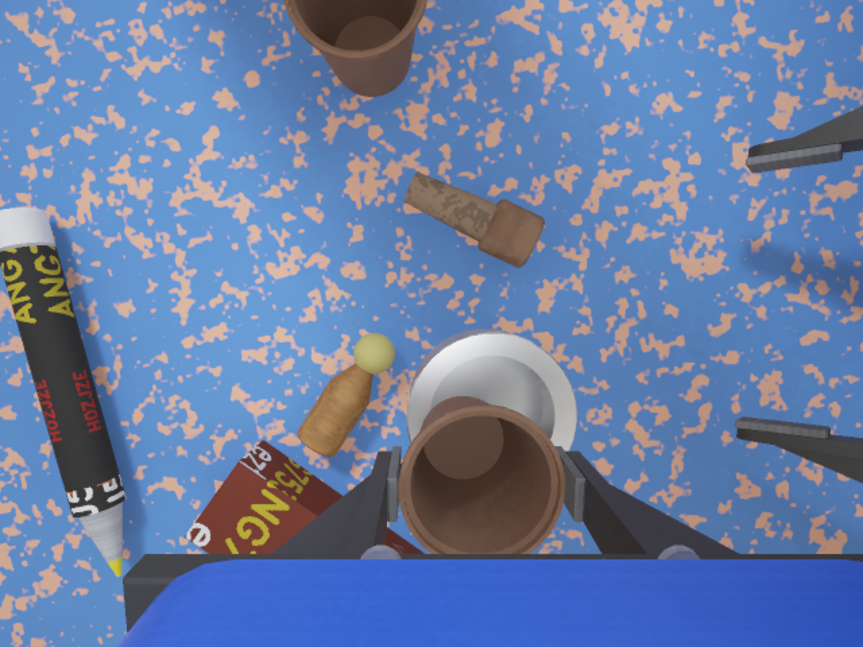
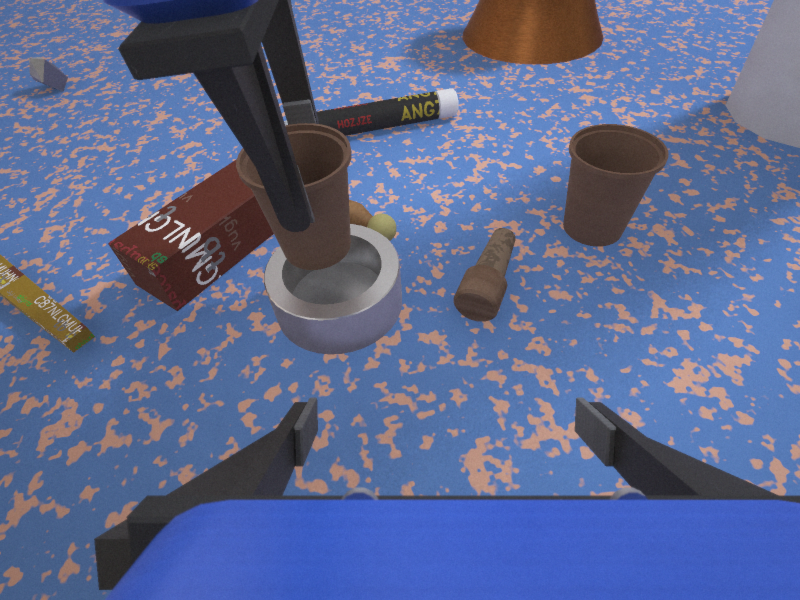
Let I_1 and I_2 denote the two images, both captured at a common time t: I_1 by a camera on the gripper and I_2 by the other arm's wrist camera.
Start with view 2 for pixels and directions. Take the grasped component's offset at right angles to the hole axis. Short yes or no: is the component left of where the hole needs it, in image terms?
Yes

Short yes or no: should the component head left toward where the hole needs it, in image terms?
No

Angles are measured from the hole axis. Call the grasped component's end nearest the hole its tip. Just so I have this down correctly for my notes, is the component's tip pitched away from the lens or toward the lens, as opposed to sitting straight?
Away

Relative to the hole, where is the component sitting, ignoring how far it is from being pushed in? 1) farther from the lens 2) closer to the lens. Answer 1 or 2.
1

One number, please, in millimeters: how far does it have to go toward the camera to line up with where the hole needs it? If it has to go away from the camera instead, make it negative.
+9.5 mm
